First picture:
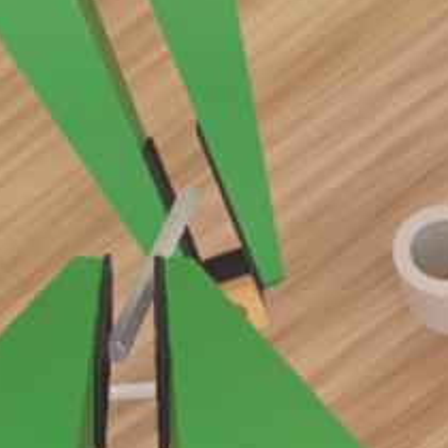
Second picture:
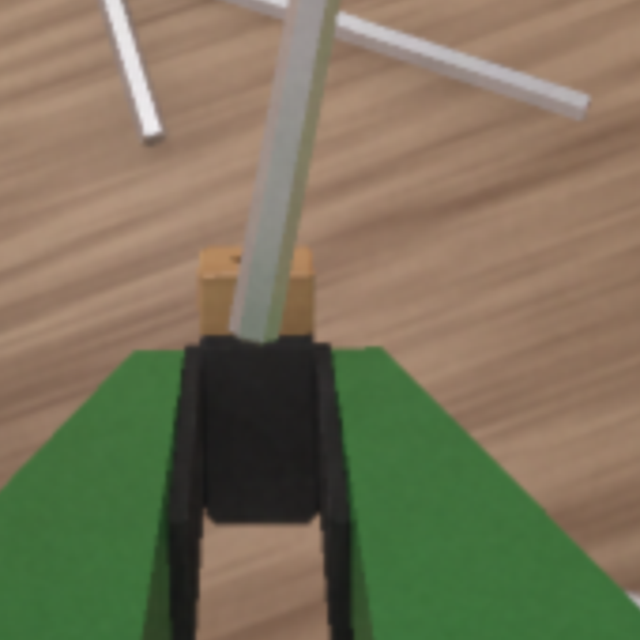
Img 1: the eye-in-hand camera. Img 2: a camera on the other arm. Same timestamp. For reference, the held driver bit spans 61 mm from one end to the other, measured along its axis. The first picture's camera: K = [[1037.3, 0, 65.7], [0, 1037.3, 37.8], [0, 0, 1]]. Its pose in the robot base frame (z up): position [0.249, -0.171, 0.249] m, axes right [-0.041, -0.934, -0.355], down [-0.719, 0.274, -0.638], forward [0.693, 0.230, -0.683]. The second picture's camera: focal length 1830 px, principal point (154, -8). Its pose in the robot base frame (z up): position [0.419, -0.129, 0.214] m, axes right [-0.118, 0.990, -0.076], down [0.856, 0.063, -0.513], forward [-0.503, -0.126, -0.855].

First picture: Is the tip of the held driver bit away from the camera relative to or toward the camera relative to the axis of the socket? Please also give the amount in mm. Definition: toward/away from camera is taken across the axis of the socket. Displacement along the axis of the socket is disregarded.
toward, 26.2 mm
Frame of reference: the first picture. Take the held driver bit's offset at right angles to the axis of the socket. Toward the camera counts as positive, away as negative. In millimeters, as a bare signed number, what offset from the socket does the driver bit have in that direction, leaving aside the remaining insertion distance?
26.2
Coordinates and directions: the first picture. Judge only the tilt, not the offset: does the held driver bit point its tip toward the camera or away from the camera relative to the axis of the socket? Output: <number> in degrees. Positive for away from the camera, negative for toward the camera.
-3.8
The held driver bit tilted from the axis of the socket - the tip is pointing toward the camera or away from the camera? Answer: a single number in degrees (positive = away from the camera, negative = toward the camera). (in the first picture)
-3.8
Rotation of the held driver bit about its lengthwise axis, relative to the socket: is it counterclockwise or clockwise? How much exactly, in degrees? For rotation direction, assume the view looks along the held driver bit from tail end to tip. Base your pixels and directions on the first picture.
Can't tell exactly from this view: probably between 30.0° clockwise and 2.0° clockwise. I'd look again from closer, or from another side.
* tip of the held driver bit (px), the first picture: (189, 195)
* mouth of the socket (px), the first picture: (237, 314)
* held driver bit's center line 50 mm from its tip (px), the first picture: (132, 317)
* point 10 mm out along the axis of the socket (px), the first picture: (239, 336)
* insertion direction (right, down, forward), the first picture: [0.11, -0.16, 0.98]
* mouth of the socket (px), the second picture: (255, 258)
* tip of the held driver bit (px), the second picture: (252, 336)
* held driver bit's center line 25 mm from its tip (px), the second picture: (310, 20)
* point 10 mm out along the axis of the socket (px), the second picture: (252, 151)
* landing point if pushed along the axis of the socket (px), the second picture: (252, 348)
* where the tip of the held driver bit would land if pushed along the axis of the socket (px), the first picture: (189, 193)
